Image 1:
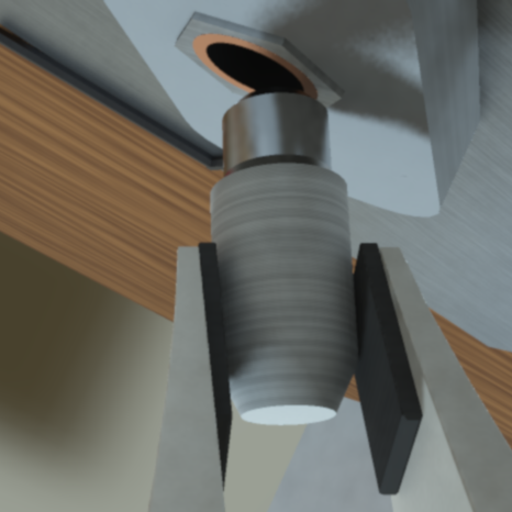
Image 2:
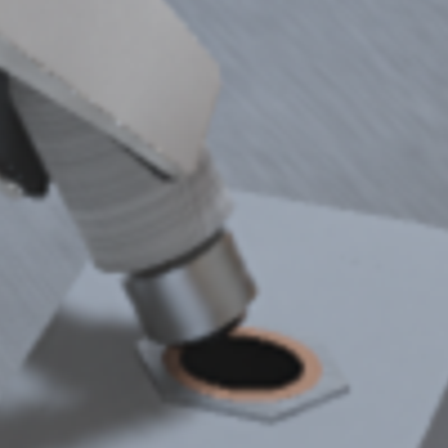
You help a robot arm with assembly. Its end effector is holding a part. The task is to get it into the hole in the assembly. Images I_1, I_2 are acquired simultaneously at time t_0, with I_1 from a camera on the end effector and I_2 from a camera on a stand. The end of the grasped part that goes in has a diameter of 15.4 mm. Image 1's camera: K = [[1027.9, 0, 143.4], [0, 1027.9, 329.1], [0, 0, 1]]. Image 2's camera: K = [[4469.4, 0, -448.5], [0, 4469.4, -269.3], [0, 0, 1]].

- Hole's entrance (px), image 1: (254, 71)
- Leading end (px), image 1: (274, 105)
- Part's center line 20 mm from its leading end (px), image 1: (280, 232)
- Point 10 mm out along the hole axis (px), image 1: (226, 131)
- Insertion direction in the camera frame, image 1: [0.43, -0.90, 0.06]
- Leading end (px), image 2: (209, 326)
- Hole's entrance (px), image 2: (241, 363)
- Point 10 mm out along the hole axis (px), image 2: (247, 292)
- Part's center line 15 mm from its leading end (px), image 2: (160, 226)
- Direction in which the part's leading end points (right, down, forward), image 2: [0.44, 0.88, 0.19]
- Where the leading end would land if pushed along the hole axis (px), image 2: (207, 352)
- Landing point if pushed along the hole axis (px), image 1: (284, 83)

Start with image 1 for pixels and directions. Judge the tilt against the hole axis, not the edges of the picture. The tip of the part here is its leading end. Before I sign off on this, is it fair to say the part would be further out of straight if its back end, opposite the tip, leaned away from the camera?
No

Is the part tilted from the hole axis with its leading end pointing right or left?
Left

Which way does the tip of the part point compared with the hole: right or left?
Left

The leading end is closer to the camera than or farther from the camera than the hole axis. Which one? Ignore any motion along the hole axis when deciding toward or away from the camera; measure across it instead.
Closer

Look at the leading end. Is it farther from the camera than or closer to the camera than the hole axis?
Closer

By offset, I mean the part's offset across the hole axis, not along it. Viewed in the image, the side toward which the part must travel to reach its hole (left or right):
Left

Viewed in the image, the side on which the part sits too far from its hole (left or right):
Right
